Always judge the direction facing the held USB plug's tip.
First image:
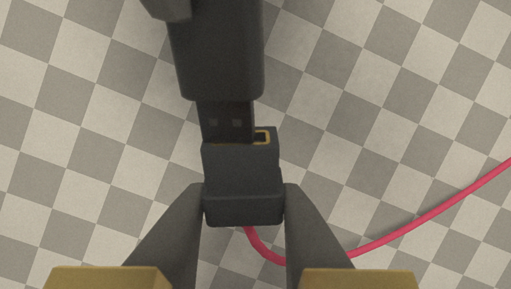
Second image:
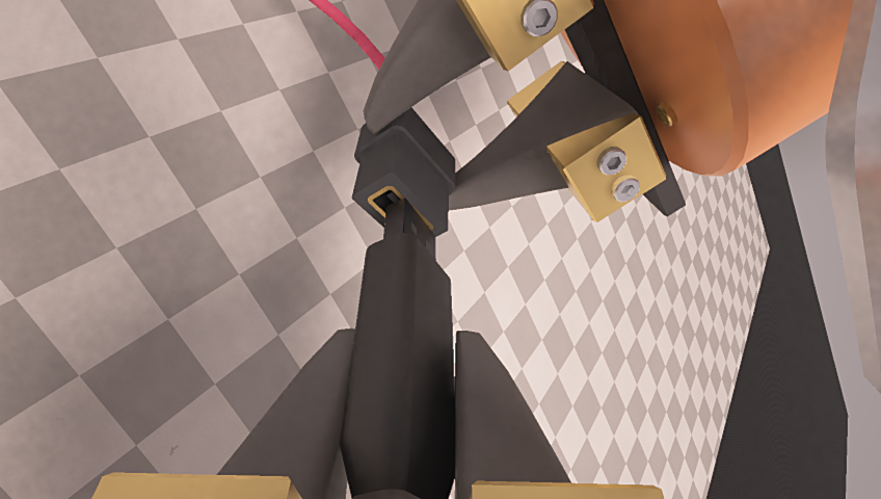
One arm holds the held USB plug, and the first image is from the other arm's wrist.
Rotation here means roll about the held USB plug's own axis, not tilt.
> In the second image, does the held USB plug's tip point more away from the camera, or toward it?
away
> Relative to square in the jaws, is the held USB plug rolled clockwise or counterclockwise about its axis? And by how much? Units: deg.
29.4° clockwise
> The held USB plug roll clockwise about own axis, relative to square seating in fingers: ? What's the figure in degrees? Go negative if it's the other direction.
29.4
